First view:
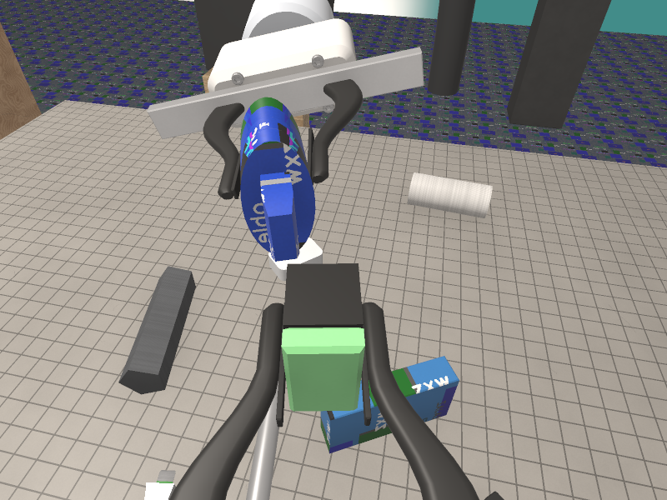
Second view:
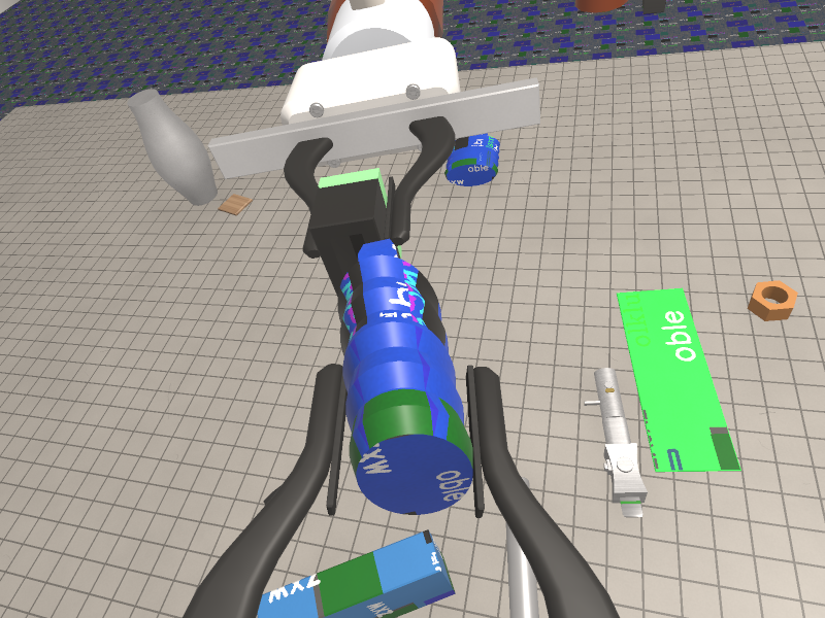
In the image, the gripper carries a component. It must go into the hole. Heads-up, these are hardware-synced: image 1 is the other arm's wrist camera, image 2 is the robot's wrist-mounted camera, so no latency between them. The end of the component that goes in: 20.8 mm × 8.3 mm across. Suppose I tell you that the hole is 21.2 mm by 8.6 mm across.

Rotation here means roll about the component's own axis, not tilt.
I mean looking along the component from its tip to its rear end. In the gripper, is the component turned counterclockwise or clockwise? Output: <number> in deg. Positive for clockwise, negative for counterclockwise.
+10
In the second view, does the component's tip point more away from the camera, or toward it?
Away
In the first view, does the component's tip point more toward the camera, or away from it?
Toward
